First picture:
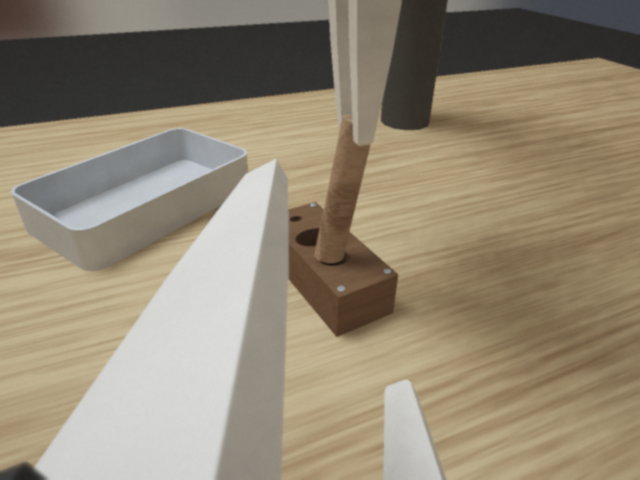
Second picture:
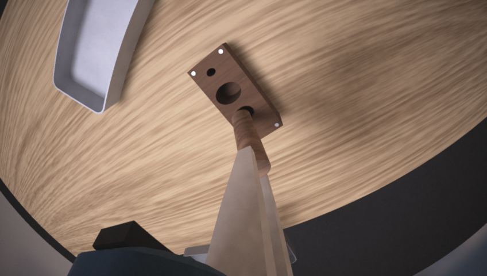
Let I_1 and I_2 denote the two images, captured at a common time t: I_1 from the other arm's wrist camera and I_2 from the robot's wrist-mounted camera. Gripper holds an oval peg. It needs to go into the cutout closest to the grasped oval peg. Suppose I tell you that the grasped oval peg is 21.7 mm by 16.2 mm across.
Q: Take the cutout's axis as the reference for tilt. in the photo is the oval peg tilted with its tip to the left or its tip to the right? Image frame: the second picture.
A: left
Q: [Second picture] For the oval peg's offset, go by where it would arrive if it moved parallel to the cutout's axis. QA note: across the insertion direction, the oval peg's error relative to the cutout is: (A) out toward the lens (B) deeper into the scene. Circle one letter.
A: B
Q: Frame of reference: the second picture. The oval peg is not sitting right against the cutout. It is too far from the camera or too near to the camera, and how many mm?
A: Too far from the camera, by 3.0 mm.
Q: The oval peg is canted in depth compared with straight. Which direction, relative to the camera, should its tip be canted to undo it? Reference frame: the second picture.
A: Toward the camera
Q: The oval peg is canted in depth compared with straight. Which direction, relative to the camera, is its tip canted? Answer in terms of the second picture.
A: Away from the camera
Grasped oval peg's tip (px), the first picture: [329, 255]
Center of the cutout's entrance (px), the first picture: [335, 257]
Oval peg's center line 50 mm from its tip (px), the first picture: [342, 194]
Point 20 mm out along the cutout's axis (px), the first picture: [336, 234]
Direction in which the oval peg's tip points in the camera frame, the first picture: [-0.17, 0.82, 0.54]
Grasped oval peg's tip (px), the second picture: [240, 117]
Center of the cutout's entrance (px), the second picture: [244, 113]
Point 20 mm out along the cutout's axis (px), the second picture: [244, 121]
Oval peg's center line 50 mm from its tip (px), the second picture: [246, 137]
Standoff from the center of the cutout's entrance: 2.9 mm
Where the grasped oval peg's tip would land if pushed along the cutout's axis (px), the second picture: [241, 116]
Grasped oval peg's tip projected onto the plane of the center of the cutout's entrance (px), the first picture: [329, 259]
